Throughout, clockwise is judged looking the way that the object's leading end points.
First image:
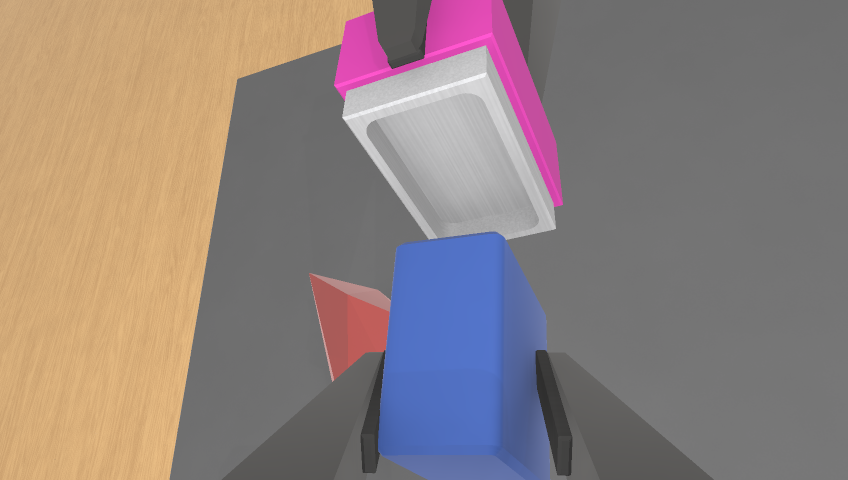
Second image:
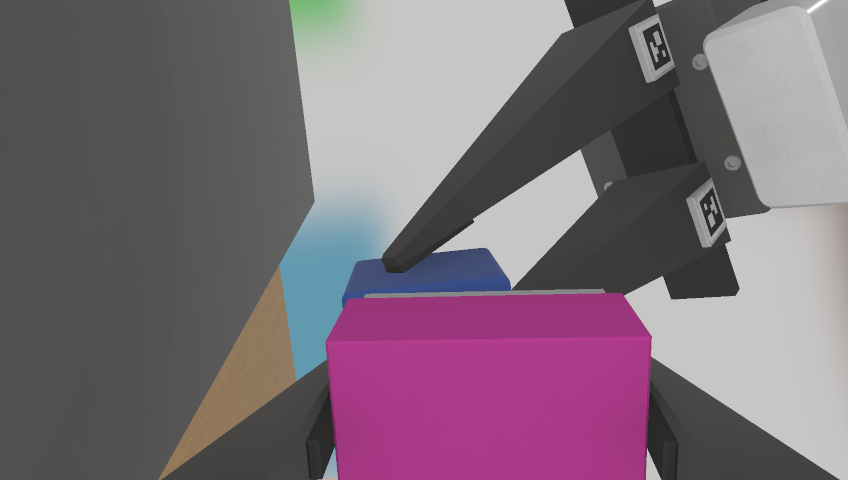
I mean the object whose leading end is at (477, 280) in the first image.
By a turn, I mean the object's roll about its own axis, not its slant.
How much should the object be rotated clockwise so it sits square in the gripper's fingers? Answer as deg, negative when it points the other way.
17.6
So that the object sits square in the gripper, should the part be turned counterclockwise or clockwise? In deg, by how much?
Clockwise, 17.6°
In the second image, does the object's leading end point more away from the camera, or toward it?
Toward
